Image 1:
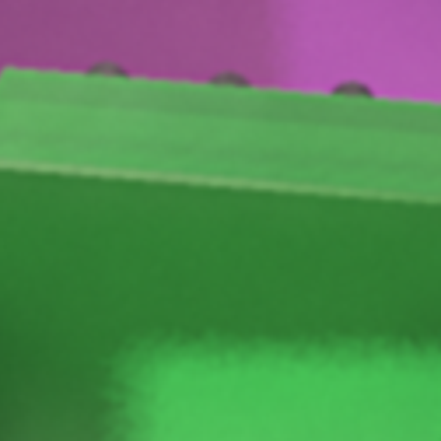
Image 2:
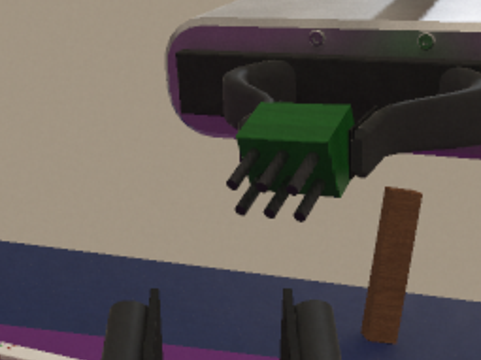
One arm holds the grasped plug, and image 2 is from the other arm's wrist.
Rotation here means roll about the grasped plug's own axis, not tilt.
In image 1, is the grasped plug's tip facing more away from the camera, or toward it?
Away
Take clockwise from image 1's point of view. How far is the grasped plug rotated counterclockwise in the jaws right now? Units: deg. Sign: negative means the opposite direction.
-4.0
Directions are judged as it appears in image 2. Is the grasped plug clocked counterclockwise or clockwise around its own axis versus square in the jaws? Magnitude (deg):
Counterclockwise, 4.0°
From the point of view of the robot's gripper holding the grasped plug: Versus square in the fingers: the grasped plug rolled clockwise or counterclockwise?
Clockwise
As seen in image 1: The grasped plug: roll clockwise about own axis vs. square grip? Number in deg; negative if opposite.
4.0
